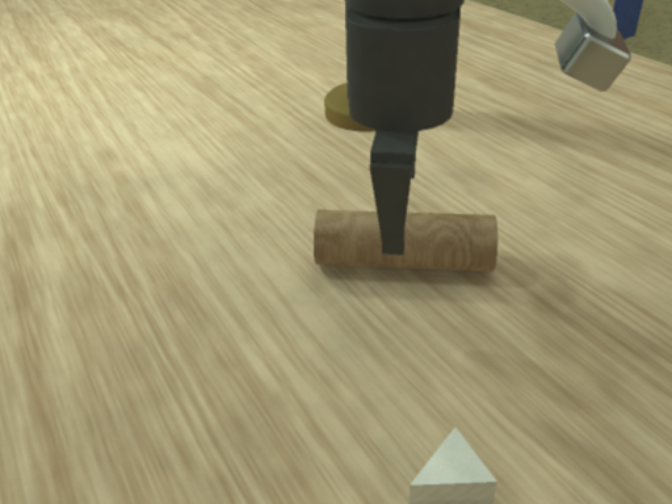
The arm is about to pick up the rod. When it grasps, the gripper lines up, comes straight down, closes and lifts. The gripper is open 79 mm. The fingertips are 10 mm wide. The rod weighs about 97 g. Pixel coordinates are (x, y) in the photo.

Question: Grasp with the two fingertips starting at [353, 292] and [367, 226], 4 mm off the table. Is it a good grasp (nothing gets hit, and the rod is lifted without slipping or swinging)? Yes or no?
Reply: Yes
